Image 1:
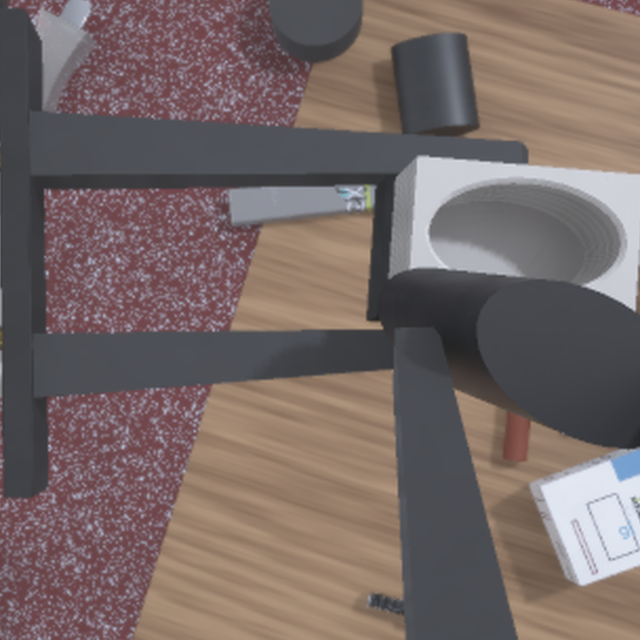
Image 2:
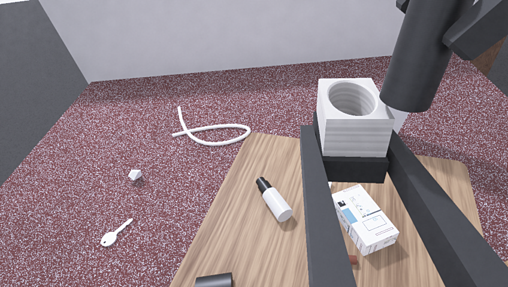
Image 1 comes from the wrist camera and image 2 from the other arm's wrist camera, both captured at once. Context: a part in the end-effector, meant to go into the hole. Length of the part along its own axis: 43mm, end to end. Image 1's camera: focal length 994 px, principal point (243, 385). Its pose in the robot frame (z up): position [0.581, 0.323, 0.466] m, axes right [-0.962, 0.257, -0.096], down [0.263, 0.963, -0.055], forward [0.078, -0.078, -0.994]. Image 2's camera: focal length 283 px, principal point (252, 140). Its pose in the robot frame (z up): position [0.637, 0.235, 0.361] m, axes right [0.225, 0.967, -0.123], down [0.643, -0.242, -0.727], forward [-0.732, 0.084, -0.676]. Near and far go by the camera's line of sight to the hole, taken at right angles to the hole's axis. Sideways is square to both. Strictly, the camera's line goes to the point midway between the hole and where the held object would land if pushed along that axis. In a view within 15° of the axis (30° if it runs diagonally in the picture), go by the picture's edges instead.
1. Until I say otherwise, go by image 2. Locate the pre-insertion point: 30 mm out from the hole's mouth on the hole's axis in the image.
(361, 28)
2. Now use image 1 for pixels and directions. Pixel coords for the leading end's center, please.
(464, 333)
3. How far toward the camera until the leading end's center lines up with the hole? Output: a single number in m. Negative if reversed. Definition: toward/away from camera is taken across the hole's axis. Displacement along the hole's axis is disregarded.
-0.0179
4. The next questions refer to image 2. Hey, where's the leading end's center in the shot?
(404, 99)
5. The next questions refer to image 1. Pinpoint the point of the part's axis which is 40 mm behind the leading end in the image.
(576, 363)
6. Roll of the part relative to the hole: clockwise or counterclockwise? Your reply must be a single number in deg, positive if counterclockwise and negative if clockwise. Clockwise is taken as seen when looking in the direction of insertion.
-22.4
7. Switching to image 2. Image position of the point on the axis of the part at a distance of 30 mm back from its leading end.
(432, 21)
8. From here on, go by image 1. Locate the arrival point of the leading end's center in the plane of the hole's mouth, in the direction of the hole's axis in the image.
(458, 335)
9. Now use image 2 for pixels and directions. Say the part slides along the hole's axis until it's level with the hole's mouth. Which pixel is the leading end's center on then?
(402, 107)
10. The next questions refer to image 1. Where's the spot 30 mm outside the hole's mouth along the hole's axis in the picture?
(593, 207)
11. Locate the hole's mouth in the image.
(526, 237)
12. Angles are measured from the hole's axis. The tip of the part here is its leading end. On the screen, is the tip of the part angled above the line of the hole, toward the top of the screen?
Yes
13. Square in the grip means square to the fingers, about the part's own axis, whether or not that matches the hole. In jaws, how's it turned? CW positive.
+29.9°
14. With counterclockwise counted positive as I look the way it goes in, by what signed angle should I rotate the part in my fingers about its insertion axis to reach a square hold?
29.9°
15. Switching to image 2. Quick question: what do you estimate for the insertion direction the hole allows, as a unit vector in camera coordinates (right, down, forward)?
[0.07, 0.82, 0.56]
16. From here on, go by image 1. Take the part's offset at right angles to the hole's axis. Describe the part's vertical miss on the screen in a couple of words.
Too far down
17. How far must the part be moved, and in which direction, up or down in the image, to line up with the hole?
12.9 mm up
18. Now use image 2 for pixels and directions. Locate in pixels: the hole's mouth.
(351, 95)
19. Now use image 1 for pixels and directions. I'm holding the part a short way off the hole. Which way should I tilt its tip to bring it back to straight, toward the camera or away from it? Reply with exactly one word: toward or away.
away
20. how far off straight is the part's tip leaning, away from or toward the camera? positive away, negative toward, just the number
-3.6°
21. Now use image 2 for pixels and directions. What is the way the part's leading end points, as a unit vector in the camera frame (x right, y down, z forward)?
[-0.10, 0.88, 0.46]
